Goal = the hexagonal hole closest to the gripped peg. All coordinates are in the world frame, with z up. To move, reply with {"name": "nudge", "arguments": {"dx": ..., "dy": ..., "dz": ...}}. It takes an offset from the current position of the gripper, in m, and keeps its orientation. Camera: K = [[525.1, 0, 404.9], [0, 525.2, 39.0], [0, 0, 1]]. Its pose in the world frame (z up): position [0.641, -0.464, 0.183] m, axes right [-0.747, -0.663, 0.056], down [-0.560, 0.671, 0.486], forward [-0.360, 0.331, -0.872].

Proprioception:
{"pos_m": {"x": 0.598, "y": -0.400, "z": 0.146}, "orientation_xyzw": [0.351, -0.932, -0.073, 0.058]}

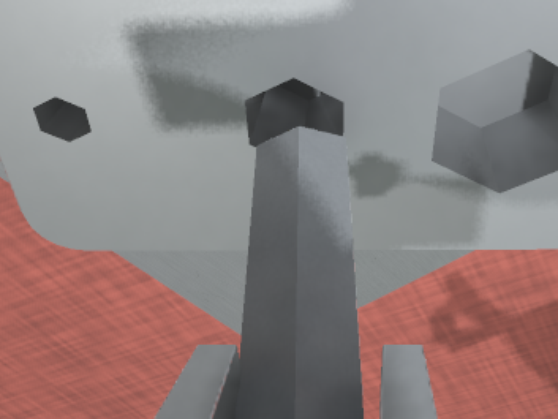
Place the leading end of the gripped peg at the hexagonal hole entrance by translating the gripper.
{"name": "nudge", "arguments": {"dx": 0.003, "dy": -0.001, "dz": -0.005}}
